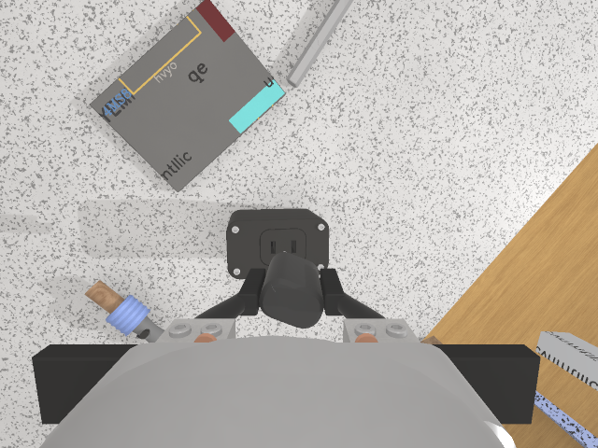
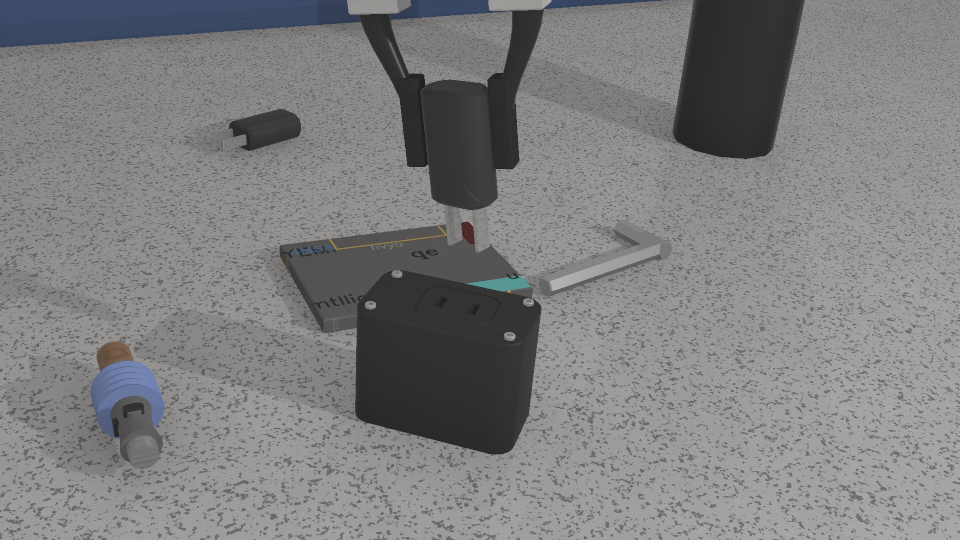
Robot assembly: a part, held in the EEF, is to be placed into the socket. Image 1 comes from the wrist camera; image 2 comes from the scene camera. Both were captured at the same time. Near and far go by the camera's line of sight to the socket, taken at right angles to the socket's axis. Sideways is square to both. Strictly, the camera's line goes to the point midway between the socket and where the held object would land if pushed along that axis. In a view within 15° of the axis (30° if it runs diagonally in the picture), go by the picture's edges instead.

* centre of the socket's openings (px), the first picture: (283, 247)
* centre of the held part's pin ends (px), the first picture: (293, 260)
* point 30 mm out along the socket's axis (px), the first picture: (289, 261)
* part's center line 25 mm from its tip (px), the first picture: (293, 276)
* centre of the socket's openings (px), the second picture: (457, 305)
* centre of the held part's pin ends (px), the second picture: (469, 246)
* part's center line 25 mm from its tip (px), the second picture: (462, 179)
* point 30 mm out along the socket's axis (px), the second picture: (463, 231)
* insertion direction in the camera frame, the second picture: [-0.07, 0.88, 0.47]
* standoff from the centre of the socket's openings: 25.3 mm
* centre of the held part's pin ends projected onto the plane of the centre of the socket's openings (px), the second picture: (464, 308)
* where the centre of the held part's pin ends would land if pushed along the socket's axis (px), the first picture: (287, 248)
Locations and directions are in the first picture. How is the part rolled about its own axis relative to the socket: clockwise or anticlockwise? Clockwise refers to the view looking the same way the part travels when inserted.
clockwise
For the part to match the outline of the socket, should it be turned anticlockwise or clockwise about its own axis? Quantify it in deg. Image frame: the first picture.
22° anticlockwise
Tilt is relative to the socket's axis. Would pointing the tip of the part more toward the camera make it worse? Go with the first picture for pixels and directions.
No
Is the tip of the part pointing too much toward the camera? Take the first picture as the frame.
No
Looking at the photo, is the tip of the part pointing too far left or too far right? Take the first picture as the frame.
It's pointing too far right.
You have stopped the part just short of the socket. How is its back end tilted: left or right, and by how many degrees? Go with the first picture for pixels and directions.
Left, 8°
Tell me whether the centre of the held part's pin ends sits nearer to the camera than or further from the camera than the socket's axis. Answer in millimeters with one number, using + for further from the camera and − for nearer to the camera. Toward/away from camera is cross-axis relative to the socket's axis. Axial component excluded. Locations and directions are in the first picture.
2.3
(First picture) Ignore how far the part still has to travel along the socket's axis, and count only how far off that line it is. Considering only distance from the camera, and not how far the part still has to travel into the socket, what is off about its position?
It is too far from the camera
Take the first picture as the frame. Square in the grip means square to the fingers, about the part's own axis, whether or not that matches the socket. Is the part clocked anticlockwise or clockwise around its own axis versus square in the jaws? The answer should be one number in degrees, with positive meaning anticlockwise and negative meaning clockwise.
-22
